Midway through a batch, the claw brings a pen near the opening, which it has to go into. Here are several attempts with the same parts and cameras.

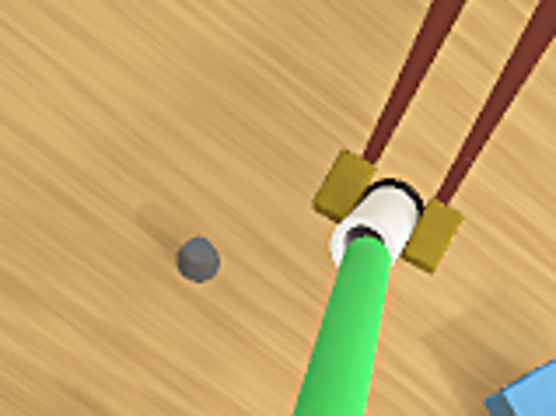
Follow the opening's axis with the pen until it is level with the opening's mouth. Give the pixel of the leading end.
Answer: x=382, y=224

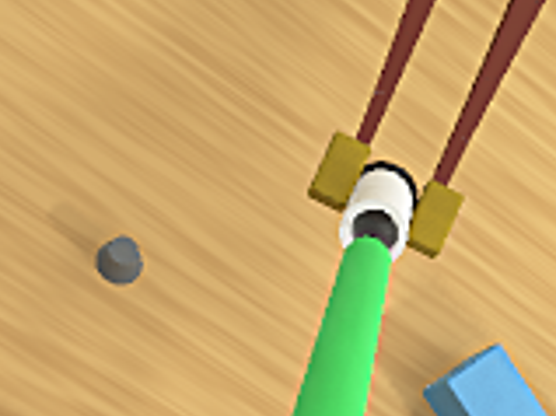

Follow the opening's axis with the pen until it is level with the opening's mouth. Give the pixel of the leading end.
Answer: x=373, y=233

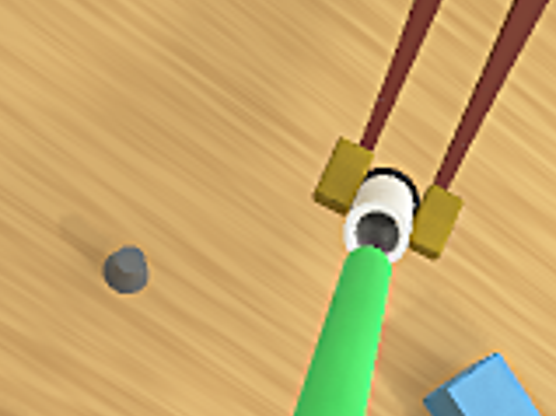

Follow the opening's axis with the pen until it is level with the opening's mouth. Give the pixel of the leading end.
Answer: x=376, y=234

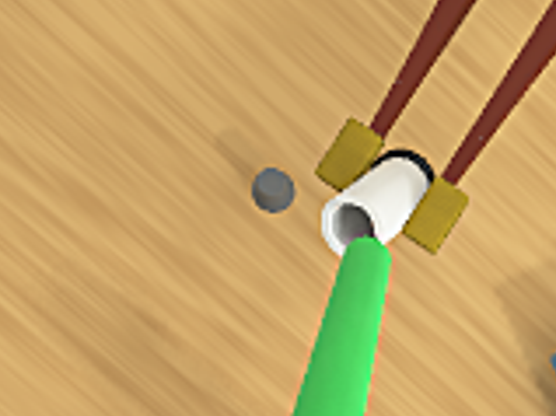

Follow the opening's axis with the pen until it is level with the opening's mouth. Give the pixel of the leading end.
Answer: x=378, y=231
